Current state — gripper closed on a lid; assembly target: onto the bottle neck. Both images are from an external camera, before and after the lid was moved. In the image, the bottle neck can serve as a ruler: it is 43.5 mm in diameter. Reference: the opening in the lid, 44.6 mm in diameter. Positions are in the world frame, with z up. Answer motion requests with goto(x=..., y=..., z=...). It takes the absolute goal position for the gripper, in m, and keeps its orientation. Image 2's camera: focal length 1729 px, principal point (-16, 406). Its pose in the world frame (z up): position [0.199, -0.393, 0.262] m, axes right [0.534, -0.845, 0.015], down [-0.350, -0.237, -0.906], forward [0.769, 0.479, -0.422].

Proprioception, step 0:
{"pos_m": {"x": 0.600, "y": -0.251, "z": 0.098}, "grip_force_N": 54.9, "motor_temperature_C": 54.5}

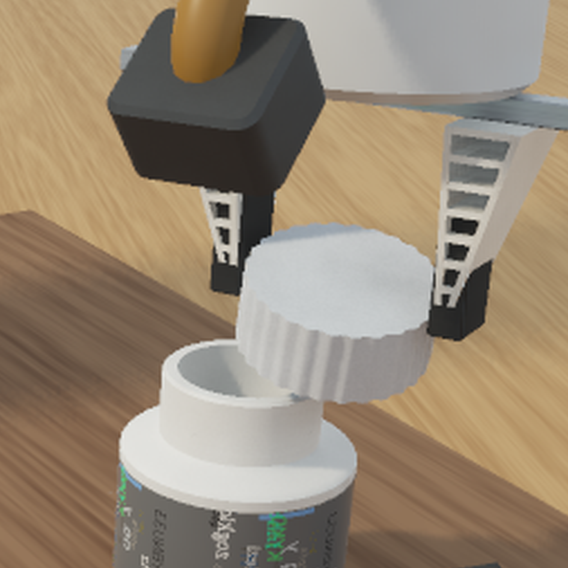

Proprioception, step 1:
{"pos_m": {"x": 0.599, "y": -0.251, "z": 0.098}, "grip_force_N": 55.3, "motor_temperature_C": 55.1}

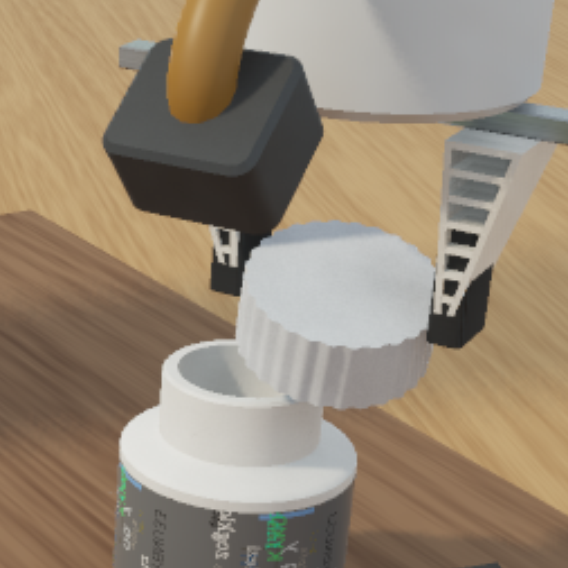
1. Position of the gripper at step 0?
{"x": 0.600, "y": -0.251, "z": 0.098}

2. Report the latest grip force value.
55.3 N

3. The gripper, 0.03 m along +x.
goto(x=0.629, y=-0.251, z=0.098)
